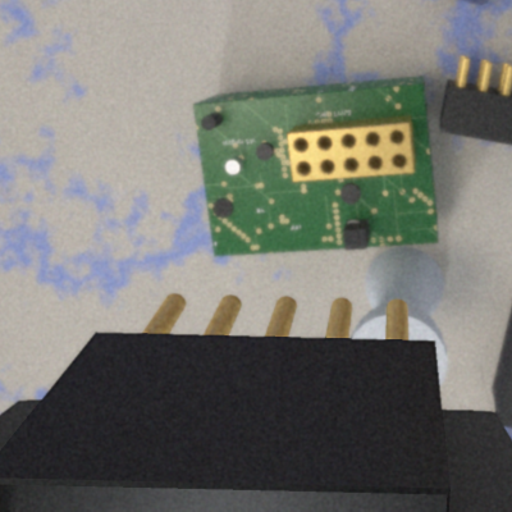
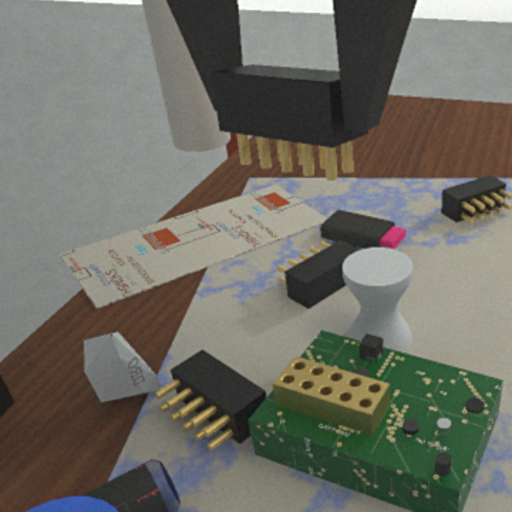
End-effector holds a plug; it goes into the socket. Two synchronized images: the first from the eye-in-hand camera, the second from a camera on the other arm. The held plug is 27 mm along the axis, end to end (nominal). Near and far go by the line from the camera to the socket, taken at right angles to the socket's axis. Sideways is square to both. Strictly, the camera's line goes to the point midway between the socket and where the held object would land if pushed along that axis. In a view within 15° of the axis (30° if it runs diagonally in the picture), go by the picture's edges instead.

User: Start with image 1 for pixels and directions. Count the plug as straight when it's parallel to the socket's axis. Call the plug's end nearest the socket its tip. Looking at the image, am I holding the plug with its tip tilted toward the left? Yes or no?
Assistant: Yes
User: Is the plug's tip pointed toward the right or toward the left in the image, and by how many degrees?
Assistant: Toward the left, 6.7°
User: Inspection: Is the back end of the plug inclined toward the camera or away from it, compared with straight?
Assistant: The back end is inclined 3.7° away from the camera.
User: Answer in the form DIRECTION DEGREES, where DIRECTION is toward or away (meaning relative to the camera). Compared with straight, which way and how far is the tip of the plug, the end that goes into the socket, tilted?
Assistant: toward 3.7
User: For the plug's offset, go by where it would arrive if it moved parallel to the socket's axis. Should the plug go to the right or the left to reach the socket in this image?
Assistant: The left
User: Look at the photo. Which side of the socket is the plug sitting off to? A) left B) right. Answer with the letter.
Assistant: B
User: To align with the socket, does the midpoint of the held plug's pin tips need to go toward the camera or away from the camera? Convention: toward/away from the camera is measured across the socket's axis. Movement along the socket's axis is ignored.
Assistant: away
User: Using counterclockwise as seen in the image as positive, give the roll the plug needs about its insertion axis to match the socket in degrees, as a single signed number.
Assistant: 7.7
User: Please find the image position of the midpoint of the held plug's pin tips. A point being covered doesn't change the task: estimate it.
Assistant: (286,329)
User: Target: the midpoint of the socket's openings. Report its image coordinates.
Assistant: (349,153)
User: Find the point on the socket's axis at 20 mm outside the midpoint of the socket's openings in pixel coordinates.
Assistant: (337,174)
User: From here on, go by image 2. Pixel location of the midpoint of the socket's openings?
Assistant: (331,383)
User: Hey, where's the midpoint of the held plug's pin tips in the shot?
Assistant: (295,167)
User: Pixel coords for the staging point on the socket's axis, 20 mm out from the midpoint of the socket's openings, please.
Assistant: (327,342)
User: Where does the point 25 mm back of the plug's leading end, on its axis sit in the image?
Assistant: (287,79)
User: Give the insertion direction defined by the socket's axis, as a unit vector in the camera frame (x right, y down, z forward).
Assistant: [0.00, 0.82, 0.57]
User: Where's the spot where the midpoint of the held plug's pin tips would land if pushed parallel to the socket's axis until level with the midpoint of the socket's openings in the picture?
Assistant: (317,378)
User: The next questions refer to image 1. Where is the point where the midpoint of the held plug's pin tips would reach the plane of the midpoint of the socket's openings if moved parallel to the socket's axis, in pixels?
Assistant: (367,152)
